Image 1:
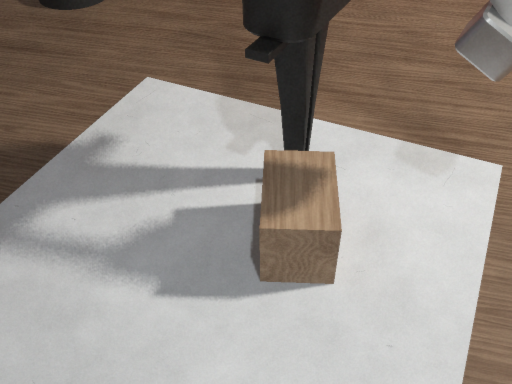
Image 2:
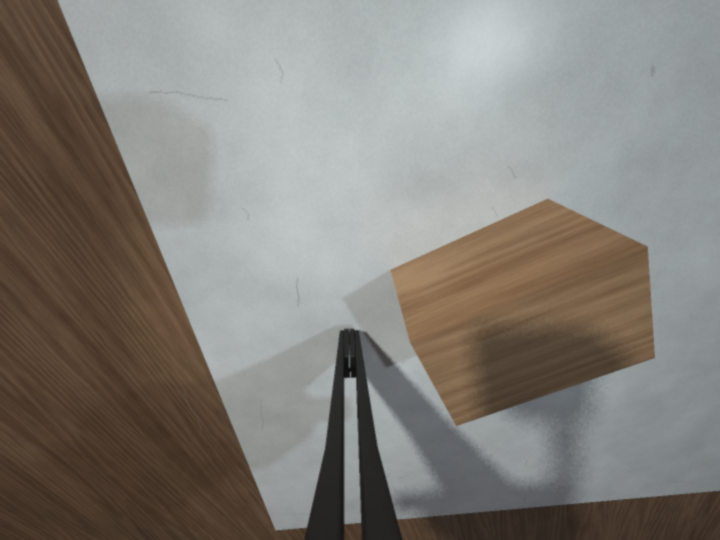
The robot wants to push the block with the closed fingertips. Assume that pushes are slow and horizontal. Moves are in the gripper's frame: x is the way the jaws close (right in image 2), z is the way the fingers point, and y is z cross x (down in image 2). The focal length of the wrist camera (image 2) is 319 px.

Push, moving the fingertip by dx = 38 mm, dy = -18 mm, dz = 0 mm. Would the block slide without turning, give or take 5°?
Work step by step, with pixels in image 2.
The push goes from (349, 338) to (428, 306).
In image 2, it goes mostly right.
The center of mass is at (503, 307). Projected to the push's height, it's at (484, 281).
The push's line passes through the center of mass.
Pushing right, through the center of mass, slides it with almost no turn.
Answer: Yes.
